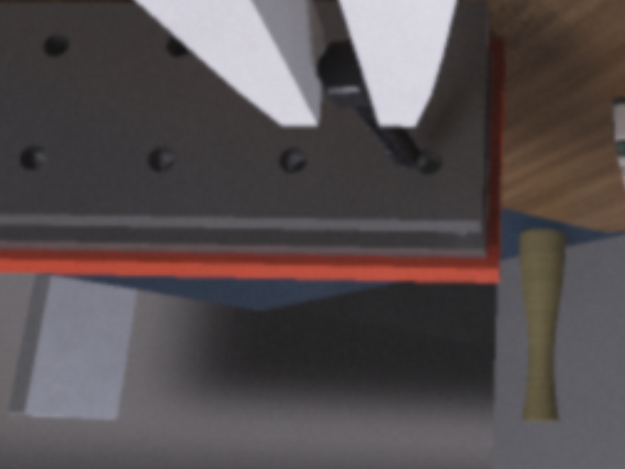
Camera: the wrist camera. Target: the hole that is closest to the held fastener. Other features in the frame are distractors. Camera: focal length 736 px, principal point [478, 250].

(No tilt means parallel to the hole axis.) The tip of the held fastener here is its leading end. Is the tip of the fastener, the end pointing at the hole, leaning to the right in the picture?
Yes
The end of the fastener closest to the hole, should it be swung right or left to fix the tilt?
It should be swung left.
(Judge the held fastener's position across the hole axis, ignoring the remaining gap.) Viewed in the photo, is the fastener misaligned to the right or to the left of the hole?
Left
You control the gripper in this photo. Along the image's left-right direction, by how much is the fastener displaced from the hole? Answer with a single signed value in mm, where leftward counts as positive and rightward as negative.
+3.9 mm
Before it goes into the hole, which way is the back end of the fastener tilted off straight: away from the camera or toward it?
The back end is tilted 3° away from the camera.
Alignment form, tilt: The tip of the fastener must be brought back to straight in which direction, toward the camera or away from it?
The tip must be brought back 3° away from the camera.
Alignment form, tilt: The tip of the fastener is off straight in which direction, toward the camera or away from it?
The tip is off straight by 3° toward the camera.
